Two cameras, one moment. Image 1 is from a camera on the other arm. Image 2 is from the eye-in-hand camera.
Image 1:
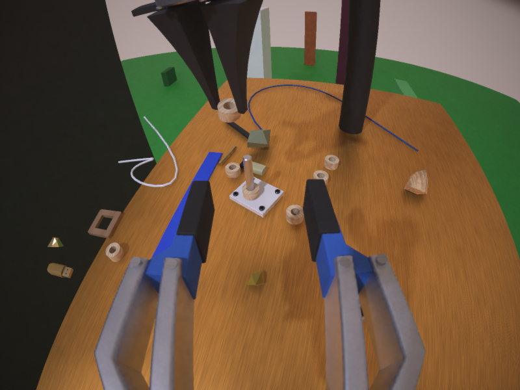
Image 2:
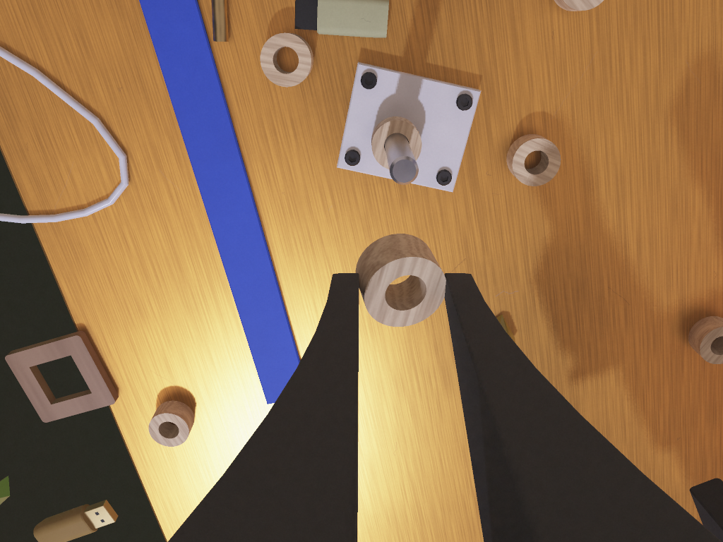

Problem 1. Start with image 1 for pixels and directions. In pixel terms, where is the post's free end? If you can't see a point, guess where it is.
(247, 157)
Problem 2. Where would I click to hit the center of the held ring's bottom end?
(229, 114)
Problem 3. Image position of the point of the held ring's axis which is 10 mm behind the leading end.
(229, 106)
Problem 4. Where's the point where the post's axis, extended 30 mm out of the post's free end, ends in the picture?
(244, 132)
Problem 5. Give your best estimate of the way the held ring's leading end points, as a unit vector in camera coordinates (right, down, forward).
[-0.05, 0.47, 0.88]
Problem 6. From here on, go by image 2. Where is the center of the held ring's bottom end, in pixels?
(394, 267)
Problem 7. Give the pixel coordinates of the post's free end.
(404, 171)
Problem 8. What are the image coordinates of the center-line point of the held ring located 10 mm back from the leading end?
(404, 291)
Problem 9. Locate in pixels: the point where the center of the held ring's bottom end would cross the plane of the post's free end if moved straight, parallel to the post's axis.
(386, 206)
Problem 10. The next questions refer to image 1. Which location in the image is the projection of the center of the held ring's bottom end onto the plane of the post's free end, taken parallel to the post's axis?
(236, 162)
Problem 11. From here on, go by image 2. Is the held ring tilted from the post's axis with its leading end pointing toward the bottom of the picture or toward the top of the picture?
up
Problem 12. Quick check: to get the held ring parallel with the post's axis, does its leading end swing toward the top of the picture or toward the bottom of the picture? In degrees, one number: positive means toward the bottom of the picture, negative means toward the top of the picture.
11
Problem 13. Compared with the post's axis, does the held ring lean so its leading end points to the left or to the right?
left
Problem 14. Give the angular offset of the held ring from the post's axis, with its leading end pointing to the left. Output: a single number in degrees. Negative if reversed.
11
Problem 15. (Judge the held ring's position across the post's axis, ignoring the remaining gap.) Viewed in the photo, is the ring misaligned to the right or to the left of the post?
Left
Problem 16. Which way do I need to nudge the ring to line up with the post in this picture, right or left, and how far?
Right, 5.6 mm
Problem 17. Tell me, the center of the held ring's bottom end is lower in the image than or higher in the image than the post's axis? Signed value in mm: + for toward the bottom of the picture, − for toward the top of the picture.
11.7
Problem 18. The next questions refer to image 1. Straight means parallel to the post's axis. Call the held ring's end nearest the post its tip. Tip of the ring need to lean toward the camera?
Yes
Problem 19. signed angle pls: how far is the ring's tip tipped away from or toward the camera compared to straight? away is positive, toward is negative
+16°
